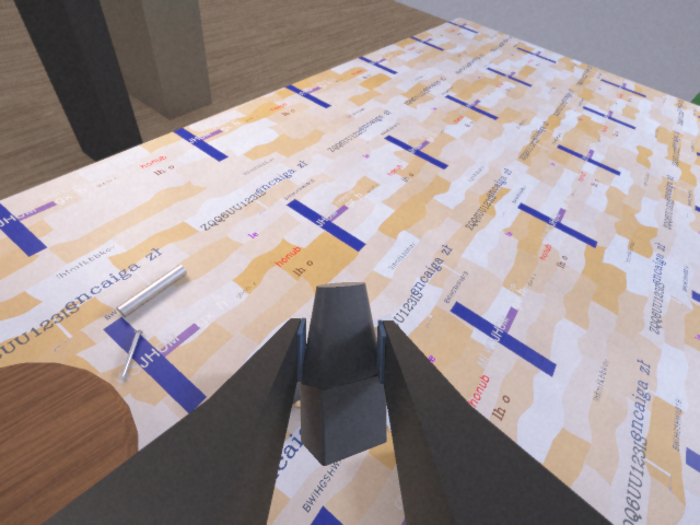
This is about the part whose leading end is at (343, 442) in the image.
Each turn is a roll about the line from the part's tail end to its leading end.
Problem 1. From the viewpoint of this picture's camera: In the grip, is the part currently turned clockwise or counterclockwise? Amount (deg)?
counterclockwise, 32°

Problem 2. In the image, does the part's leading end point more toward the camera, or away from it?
away

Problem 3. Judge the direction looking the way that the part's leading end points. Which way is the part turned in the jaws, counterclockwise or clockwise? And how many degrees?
counterclockwise, 32°
